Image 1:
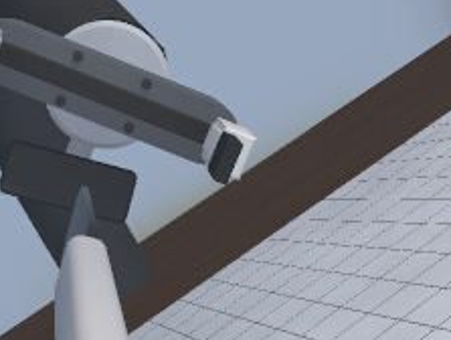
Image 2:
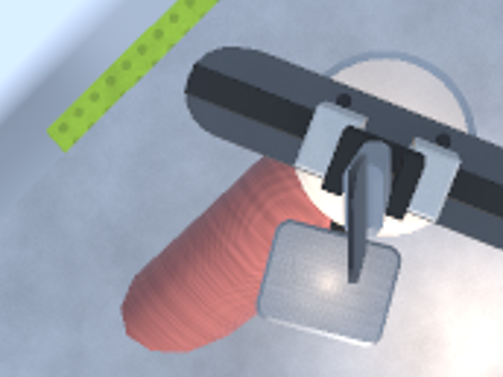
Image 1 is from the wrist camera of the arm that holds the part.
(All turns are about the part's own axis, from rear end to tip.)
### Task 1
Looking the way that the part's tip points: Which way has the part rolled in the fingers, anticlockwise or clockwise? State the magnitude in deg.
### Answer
21.6° clockwise
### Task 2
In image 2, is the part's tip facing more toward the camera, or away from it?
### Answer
Toward
